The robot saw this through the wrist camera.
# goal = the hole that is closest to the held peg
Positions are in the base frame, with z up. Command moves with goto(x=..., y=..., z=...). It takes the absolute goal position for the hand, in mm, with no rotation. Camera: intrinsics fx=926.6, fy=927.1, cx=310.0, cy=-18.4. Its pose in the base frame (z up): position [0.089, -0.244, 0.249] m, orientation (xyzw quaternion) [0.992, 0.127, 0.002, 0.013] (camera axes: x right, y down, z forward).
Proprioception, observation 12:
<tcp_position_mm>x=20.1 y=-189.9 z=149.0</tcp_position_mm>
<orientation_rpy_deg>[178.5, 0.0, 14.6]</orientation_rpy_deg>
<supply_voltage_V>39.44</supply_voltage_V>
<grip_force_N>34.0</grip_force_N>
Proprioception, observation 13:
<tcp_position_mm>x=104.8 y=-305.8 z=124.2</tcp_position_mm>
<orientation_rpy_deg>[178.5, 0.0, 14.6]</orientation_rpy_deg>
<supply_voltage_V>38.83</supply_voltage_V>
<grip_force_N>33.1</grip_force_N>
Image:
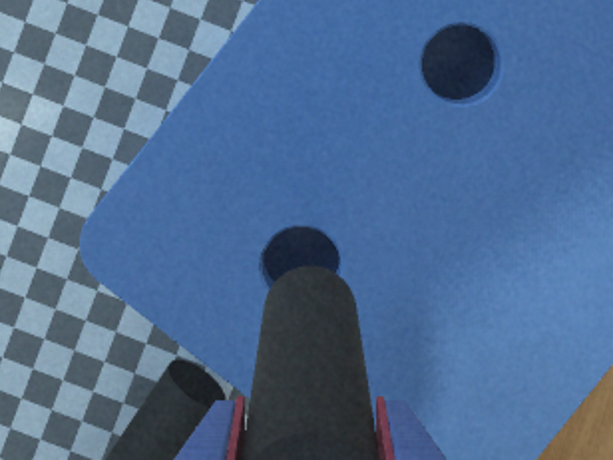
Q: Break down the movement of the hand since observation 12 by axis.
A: x=84.7 y=-115.9 z=-24.8
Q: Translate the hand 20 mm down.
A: goto(x=104.8, y=-305.8, z=104.2)
